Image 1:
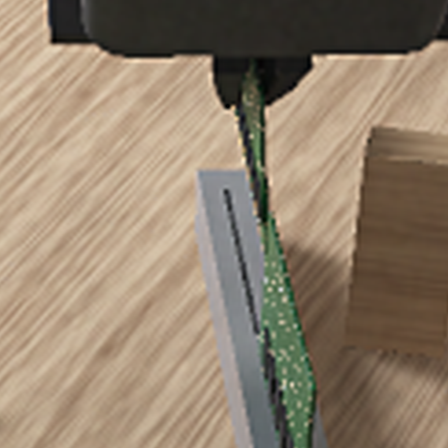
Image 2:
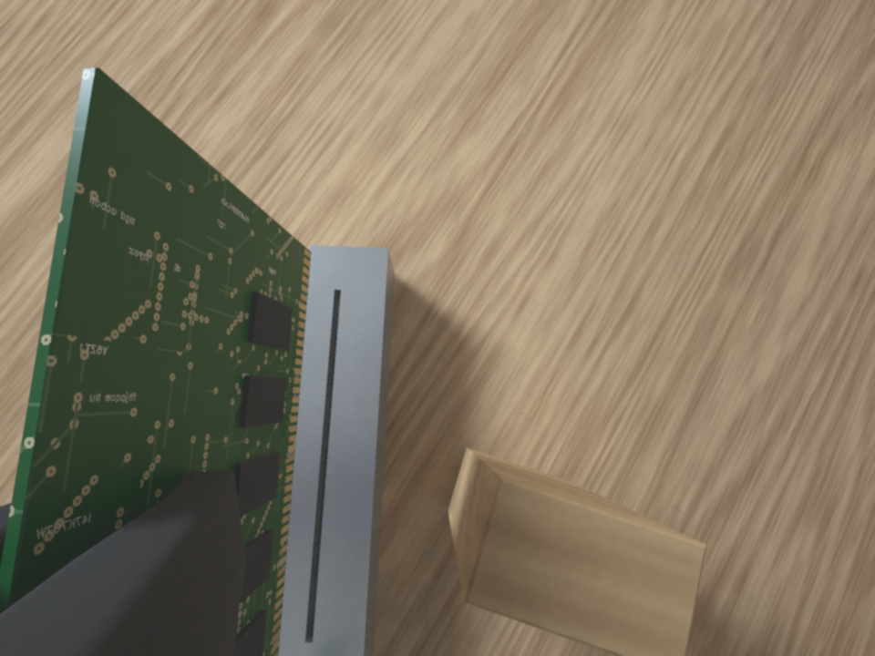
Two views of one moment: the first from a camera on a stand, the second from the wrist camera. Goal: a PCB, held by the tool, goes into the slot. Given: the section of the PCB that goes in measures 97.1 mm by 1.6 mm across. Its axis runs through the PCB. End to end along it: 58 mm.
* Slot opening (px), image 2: (324,453)
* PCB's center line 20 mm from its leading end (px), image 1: (247,123)
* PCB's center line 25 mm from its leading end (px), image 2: (224,501)
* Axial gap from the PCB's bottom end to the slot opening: 34.3 mm
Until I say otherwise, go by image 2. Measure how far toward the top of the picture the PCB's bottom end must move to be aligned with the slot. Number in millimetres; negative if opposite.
1.6
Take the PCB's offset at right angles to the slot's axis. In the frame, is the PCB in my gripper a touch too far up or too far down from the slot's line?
down
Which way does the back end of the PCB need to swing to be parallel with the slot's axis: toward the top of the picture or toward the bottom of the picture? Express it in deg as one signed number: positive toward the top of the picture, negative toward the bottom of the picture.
3
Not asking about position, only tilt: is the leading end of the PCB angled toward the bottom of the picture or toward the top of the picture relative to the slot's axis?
Up
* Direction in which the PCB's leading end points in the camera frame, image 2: [0.08, 0.15, 0.99]
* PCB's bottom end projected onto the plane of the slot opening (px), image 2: (327,458)
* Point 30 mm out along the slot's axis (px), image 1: (245,183)
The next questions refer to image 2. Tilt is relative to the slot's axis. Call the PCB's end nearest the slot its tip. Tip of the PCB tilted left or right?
Right
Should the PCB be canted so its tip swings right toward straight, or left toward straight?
Left
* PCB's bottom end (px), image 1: (249,174)
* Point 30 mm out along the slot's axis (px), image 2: (292,463)
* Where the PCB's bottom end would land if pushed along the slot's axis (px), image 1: (244,260)
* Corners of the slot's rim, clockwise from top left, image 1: (224,191), (229,191), (260,331), (254,331)
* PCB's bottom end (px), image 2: (289,473)
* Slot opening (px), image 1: (241,258)
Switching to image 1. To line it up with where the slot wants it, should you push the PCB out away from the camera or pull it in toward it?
Push out
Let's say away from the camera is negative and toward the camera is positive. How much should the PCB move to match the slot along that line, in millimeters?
-1.4 mm
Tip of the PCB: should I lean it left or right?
Left.
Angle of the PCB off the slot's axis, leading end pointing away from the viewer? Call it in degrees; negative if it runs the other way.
4
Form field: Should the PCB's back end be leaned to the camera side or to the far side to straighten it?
The back end should be leaned 4° to the far side.
